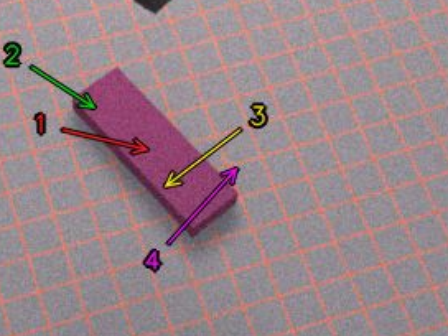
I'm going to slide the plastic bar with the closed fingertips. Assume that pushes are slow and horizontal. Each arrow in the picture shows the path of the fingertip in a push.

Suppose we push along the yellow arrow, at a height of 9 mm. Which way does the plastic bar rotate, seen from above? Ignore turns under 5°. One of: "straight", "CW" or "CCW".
CW
